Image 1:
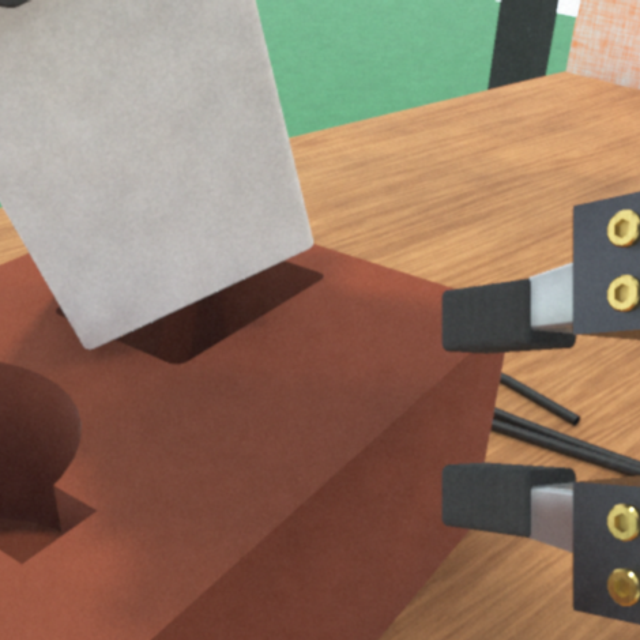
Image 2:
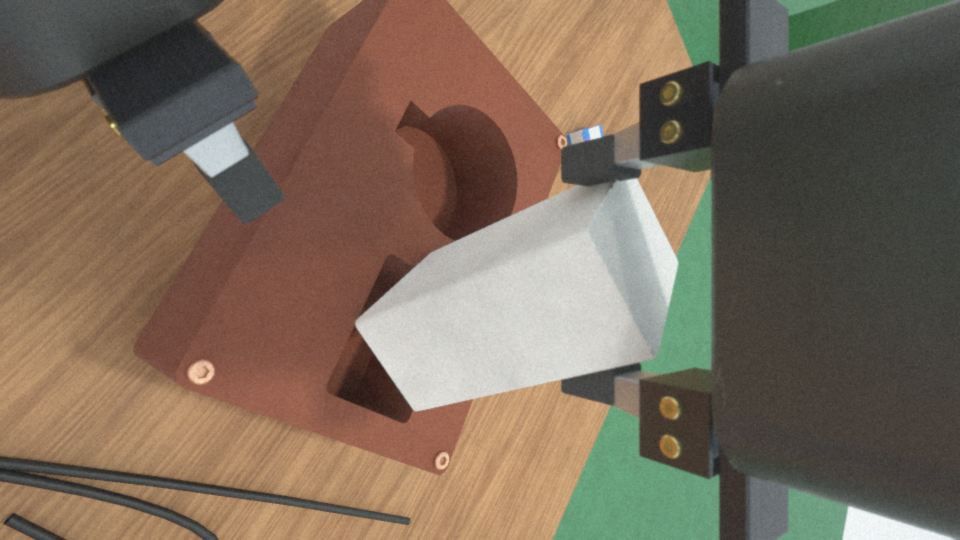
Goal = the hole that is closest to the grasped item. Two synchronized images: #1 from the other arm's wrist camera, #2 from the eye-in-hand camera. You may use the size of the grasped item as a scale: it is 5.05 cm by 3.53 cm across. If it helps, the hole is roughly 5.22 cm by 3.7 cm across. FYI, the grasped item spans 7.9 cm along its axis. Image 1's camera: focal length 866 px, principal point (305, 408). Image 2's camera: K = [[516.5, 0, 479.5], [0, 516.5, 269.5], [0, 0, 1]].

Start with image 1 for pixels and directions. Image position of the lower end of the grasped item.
(175, 249)

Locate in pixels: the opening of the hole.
(195, 292)

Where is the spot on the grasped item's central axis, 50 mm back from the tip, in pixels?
(84, 25)

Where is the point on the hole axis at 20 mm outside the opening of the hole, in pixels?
(191, 207)

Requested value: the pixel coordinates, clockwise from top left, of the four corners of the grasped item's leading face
(45, 253), (251, 161), (316, 245), (86, 352)

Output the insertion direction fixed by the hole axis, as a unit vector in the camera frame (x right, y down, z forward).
[-0.03, 0.82, 0.57]

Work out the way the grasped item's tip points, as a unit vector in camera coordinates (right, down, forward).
[0.19, 0.61, 0.77]

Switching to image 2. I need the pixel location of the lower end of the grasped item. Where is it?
(425, 324)

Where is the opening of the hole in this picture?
(398, 339)

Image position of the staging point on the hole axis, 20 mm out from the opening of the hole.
(431, 345)

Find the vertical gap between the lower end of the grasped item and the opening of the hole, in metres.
0.0129 m

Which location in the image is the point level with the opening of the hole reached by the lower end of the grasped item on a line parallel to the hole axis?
(403, 322)

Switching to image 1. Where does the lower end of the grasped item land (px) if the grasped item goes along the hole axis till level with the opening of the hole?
(178, 304)

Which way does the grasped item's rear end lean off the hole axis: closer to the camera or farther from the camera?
Closer

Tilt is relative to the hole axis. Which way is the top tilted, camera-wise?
Toward the camera.

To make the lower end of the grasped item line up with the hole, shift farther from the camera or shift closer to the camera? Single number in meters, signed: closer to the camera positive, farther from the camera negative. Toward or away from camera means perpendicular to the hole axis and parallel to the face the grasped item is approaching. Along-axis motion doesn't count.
-0.0053

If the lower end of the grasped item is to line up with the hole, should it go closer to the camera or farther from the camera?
Farther

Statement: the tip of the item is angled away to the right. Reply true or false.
true

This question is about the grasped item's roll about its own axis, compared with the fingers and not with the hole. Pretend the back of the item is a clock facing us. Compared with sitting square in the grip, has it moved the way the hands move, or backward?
It has moved backward, 28.9°.

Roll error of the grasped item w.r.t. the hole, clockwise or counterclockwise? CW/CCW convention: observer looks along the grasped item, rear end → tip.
Clockwise
